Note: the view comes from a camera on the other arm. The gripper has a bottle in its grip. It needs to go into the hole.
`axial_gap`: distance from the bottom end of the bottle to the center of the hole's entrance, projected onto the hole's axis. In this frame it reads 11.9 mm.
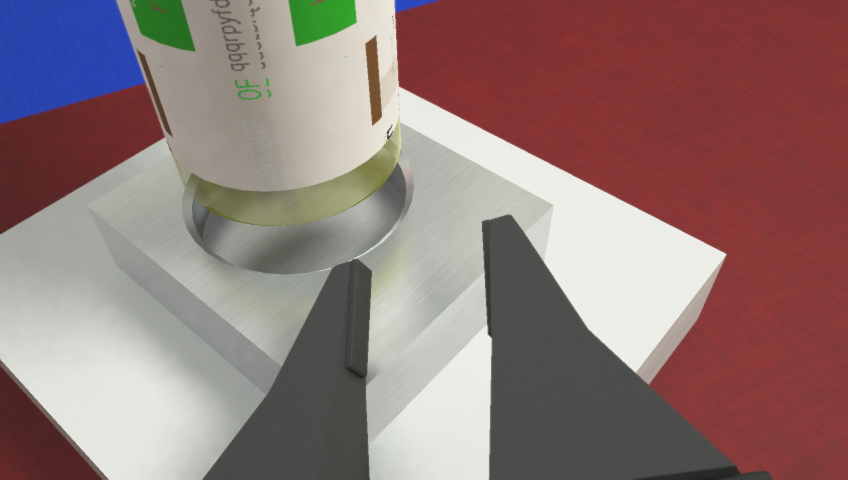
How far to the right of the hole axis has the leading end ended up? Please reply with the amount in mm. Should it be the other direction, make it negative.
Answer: -0.2
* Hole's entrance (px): (299, 187)
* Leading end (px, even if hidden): (291, 152)
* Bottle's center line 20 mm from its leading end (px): (278, 84)
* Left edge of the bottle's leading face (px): (188, 169)
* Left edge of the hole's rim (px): (190, 206)
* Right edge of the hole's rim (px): (403, 168)
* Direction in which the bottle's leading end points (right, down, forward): [0.01, 0.67, 0.74]
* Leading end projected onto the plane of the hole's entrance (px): (298, 187)
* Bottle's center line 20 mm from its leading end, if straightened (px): (278, 84)
